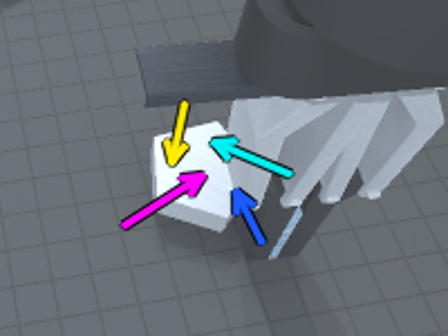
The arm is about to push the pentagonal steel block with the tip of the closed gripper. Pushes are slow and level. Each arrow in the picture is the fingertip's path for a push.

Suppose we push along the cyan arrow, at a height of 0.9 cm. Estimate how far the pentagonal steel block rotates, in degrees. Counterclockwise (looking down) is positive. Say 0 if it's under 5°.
42
